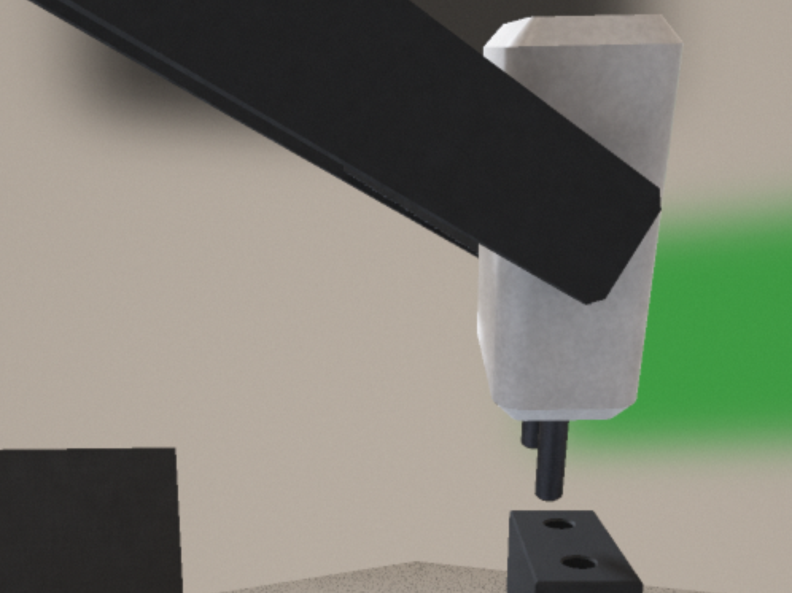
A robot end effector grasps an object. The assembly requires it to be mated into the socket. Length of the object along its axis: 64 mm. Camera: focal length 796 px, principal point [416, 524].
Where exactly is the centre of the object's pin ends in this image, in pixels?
[540, 469]
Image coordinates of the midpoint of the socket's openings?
[568, 541]
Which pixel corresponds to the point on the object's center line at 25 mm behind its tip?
[550, 321]
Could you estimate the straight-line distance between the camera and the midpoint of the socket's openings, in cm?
14.0 cm
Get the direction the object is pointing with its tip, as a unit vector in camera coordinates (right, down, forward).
[0.02, 0.86, 0.51]
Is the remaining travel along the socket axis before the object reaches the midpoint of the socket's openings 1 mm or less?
no
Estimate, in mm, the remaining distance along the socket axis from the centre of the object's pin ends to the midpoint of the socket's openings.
12.9 mm
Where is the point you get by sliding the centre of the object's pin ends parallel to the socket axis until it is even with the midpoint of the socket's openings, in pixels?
[536, 540]
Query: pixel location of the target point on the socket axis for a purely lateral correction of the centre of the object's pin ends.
[573, 469]
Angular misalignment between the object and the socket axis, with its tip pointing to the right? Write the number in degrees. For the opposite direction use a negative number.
-1.2
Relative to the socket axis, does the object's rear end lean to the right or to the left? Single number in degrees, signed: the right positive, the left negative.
1.2
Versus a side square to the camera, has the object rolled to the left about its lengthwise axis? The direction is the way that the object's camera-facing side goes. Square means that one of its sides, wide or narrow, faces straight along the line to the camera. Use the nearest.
no
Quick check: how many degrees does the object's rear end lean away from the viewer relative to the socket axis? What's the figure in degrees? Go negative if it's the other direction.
-11.8
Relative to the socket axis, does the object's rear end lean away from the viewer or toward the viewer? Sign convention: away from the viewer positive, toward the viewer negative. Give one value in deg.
-11.8
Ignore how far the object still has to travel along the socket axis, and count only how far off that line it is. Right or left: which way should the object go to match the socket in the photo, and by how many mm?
Right, 5.4 mm
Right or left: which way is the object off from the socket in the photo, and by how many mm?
Left, 5.4 mm
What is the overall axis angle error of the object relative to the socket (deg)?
11.9
